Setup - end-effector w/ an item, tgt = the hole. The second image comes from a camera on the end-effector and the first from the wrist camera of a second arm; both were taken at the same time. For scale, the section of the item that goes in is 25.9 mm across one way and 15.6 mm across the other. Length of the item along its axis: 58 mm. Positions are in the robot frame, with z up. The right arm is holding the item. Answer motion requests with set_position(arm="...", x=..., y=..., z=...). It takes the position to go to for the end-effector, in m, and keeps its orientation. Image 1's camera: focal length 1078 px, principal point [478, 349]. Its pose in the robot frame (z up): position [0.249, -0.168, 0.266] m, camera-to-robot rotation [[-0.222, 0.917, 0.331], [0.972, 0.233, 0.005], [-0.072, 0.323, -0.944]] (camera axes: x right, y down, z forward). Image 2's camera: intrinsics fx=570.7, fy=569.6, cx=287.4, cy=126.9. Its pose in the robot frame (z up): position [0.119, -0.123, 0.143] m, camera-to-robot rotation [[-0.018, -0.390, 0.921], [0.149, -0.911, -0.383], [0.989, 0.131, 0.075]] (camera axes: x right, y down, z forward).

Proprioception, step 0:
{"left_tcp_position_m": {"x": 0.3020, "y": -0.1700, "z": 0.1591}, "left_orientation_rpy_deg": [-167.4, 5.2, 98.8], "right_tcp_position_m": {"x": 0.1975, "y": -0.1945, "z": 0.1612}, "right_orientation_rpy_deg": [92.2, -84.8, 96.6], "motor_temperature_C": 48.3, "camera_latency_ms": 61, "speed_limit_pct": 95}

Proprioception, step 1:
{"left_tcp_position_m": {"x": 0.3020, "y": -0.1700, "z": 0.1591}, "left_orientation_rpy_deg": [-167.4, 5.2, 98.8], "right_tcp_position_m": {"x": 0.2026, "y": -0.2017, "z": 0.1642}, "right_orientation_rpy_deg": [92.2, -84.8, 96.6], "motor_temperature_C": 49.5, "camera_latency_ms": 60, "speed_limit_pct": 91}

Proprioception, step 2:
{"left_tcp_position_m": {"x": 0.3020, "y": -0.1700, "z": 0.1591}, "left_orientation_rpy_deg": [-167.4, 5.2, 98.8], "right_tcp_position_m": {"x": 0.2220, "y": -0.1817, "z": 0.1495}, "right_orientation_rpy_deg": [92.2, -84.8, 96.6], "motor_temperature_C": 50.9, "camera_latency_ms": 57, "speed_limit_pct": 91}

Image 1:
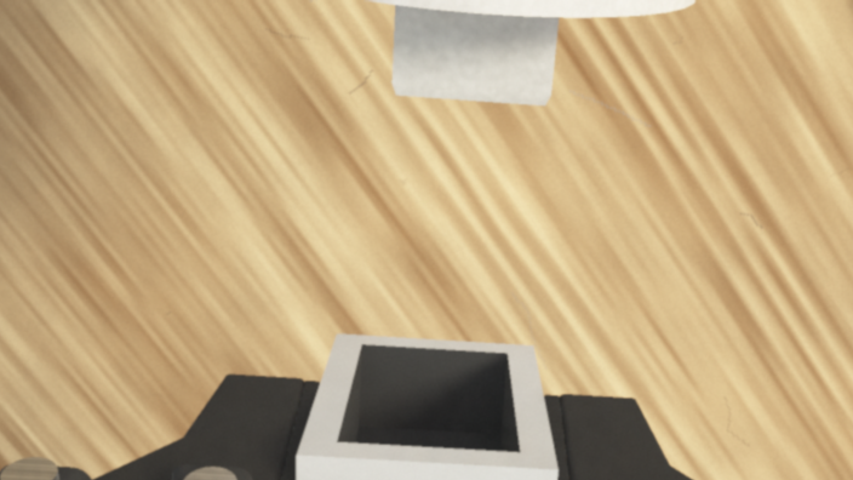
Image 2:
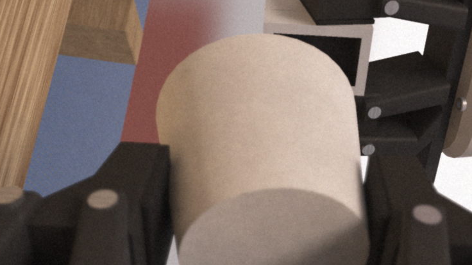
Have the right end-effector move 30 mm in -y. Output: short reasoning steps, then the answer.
Now at {"x": 0.2220, "y": -0.1817, "z": 0.1495}
Move by {"x": 0.0000, "y": -0.0300, "z": 0.0000}
x: 0.2220 + 0.0000 = 0.2220
y: -0.1817 - 0.0300 = -0.2117
z: 0.1495 + 0.0000 = 0.1495
Final answer: set_position(arm="right", x=0.2220, y=-0.2117, z=0.1495)

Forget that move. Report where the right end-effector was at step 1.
{"x": 0.2026, "y": -0.2017, "z": 0.1642}

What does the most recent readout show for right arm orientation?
[92.2, -84.8, 96.6]

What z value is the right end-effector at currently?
0.1495

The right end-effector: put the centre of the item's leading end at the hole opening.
set_position(arm="right", x=0.2523, y=-0.1775, z=0.1670)
